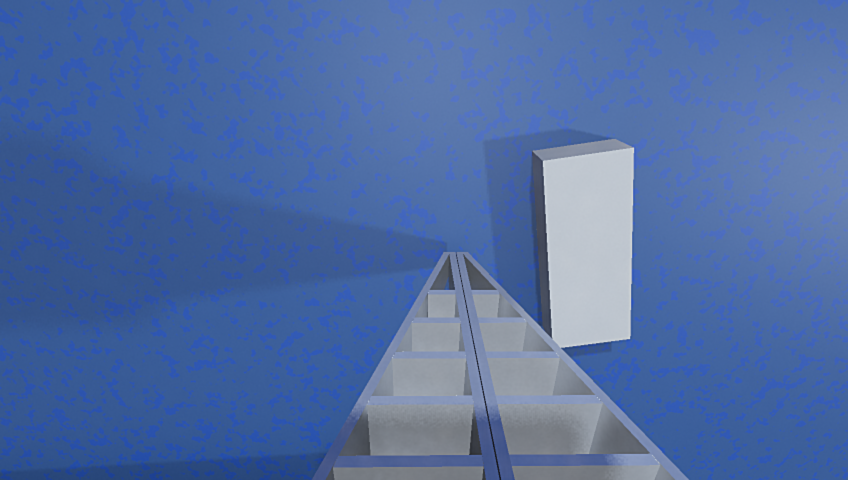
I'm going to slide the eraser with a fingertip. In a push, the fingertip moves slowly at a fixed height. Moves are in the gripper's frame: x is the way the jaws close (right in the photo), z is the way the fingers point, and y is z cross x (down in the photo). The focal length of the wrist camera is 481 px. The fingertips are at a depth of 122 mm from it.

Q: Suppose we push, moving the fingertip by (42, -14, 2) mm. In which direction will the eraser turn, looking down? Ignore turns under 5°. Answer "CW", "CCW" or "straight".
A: CW
